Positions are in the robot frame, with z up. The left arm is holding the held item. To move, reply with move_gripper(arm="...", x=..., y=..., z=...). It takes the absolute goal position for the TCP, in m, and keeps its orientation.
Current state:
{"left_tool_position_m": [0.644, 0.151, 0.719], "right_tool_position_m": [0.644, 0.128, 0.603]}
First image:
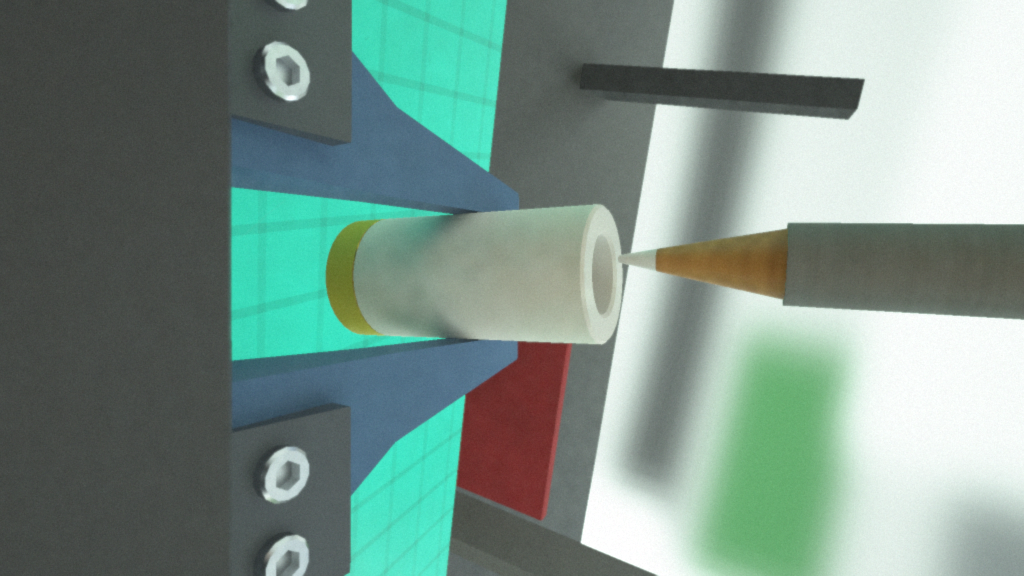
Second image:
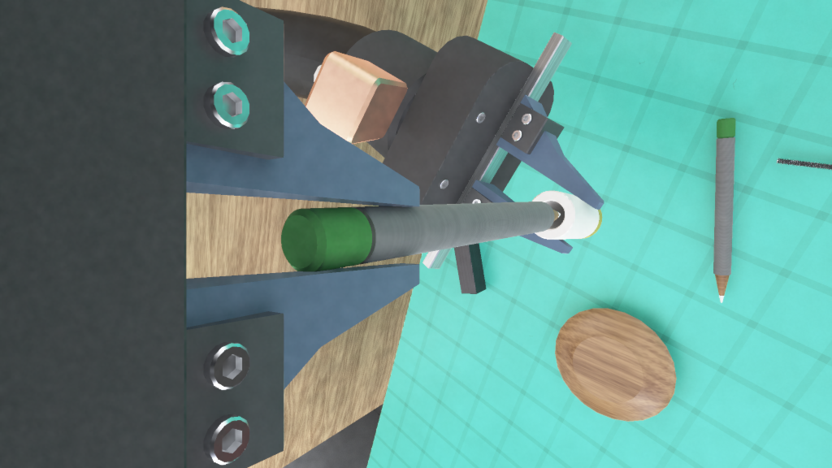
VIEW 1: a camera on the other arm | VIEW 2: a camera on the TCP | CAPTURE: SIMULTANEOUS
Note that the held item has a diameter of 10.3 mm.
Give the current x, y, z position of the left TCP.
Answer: [0.644, 0.151, 0.719]
